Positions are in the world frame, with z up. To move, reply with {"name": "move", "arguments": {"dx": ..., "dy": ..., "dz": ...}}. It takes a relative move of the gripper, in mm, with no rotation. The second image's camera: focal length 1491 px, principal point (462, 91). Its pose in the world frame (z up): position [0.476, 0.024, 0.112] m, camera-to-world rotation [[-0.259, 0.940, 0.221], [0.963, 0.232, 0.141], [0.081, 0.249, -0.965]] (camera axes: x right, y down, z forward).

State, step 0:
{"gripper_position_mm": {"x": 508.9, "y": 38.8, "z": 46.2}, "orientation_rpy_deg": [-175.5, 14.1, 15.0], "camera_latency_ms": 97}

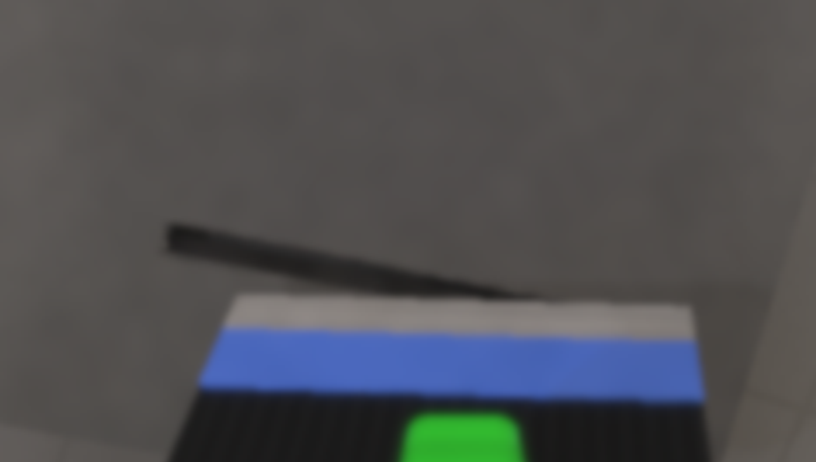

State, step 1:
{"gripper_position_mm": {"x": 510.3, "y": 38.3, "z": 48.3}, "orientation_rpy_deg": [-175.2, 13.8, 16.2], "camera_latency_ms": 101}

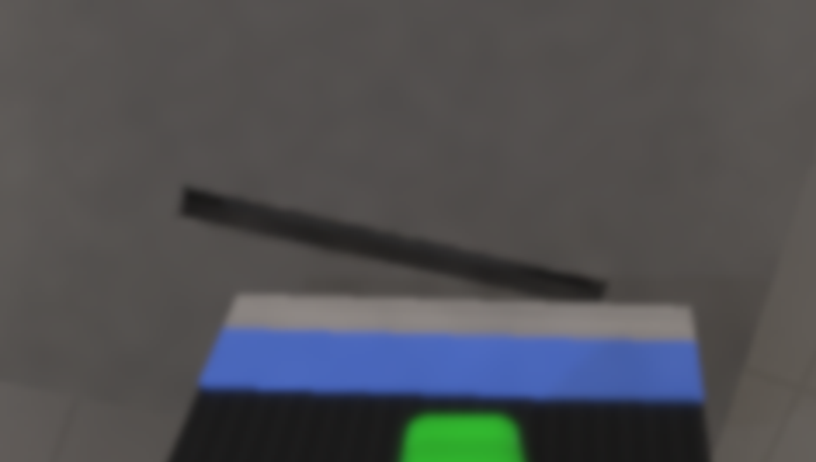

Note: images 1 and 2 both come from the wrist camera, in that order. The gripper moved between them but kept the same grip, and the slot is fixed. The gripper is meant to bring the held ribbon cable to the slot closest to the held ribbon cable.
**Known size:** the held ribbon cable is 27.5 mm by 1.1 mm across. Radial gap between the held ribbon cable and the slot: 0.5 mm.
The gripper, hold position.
{"name": "move", "arguments": {"dx": 0.0, "dy": 0.0, "dz": 0.0}}
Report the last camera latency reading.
101 ms
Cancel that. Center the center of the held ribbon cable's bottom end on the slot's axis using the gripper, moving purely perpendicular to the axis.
{"name": "move", "arguments": {"dx": 0.1, "dy": -3.7, "dz": 0.0}}
